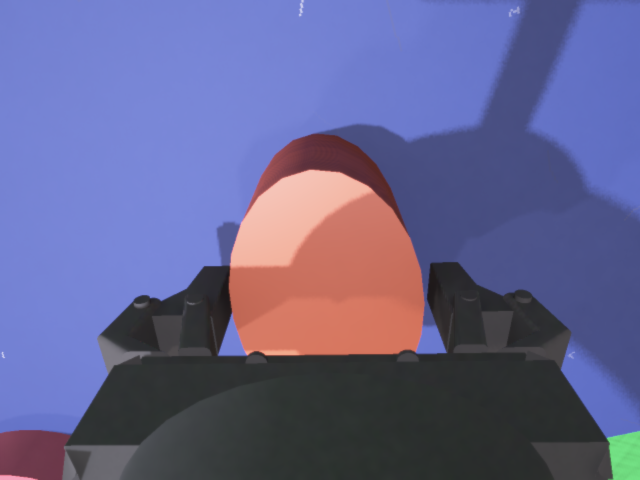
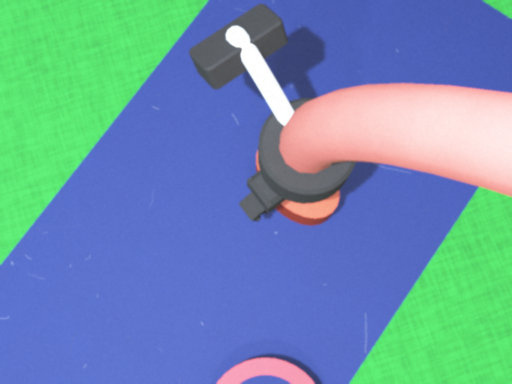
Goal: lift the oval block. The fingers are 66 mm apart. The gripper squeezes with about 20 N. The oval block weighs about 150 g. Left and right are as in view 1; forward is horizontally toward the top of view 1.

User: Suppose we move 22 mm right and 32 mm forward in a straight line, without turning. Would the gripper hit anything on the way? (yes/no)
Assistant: yes
